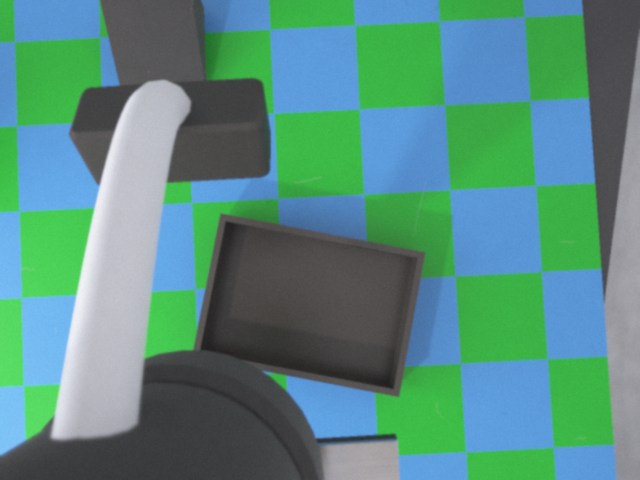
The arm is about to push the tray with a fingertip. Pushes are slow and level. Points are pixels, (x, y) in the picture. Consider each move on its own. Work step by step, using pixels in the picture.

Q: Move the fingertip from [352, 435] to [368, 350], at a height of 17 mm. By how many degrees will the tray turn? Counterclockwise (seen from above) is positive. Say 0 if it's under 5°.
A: Center of mass: [309, 302]
Looking along the push, its line passes 40 mm right of the center of mass.
Pushing on the right turns it counterclockwise.
Answer: 16

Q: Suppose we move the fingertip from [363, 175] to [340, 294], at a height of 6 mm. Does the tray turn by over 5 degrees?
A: Center of mass: [309, 302]
Looking along the push, its line passes 18 mm left of the center of mass.
Pushing on the left turns it clockwise.
Answer: Yes.

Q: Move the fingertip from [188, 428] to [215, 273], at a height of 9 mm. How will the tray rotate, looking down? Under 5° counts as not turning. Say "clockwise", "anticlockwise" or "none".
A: Center of mass: [309, 302]
Looking along the push, its line passes 61 mm left of the center of mass.
Pushing on the left turns it clockwise.
Answer: clockwise

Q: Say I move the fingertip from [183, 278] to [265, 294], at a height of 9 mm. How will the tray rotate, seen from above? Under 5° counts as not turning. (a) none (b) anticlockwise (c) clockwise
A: Center of mass: [309, 302]
The line of the push goes through the center of mass.
That leaves almost no lever to turn it.
Answer: a
